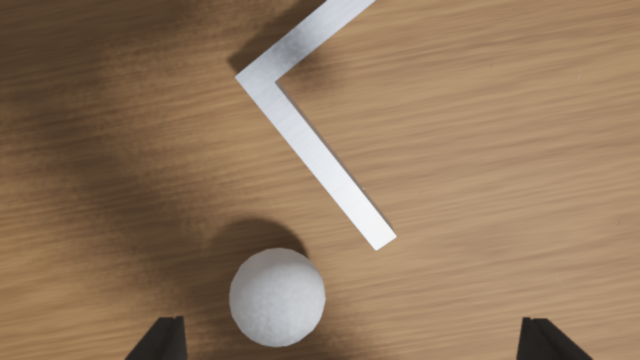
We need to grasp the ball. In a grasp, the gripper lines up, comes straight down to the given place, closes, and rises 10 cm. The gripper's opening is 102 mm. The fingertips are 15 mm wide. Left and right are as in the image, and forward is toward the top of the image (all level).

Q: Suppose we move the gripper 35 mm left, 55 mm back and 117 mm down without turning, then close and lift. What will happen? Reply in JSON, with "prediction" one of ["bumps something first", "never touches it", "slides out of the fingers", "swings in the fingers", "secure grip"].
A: {"prediction": "secure grip"}
